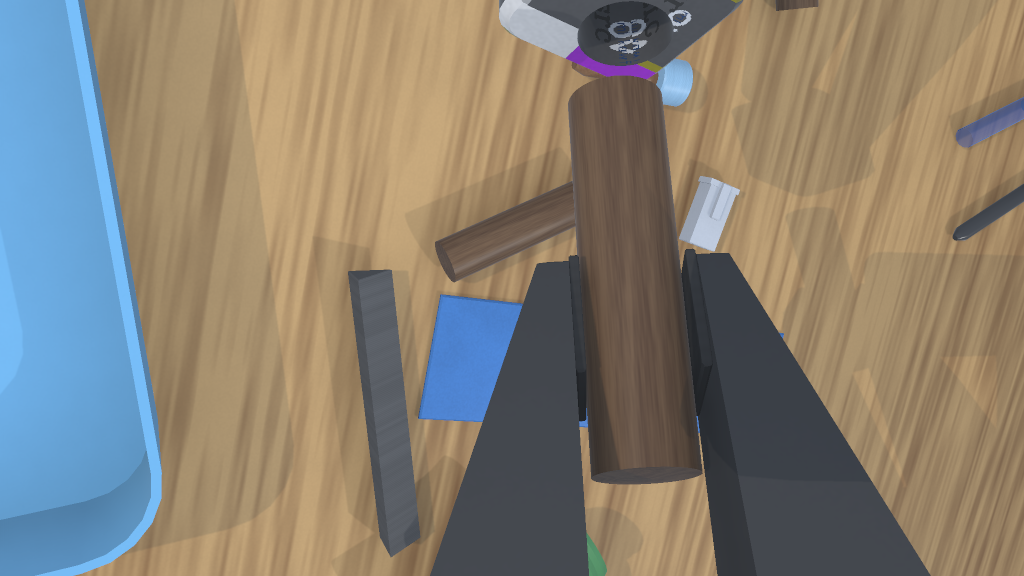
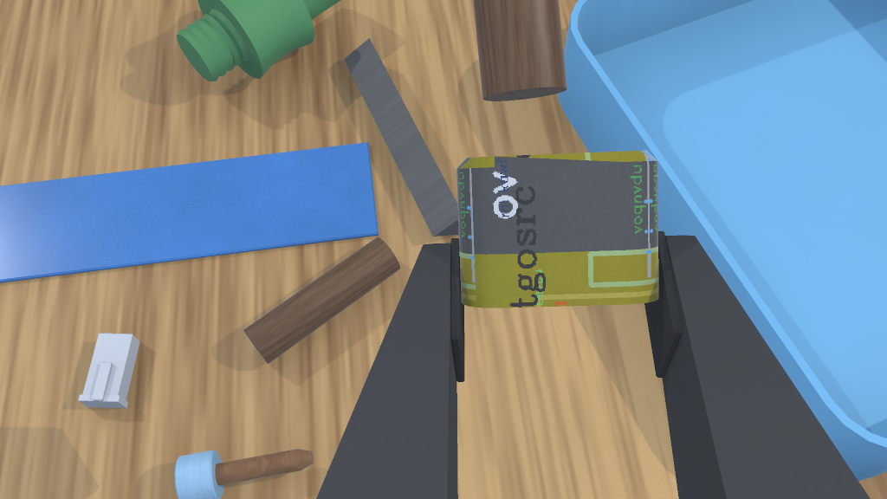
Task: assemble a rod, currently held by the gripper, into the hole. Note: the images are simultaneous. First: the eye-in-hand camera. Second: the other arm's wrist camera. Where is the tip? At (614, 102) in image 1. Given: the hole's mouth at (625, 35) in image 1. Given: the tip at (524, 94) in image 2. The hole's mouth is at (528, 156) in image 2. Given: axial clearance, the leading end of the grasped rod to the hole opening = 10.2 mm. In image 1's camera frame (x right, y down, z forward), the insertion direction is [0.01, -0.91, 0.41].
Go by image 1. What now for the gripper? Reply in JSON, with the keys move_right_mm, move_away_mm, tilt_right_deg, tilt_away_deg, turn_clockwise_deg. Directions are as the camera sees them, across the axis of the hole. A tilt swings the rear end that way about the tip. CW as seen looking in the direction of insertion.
{"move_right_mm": 2.0, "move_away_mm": -2.6, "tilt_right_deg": -2, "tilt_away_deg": -4, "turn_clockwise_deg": 0}
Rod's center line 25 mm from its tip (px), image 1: (628, 258)
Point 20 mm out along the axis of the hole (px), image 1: (631, 147)
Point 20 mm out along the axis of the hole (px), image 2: (524, 30)
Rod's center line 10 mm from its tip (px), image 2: (518, 33)
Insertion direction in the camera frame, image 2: [0.04, 0.99, 0.11]
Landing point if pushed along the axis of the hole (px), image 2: (526, 156)
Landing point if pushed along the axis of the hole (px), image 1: (612, 47)
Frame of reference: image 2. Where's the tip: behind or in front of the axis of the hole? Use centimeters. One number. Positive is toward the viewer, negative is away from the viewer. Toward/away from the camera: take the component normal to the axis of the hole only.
-0.33
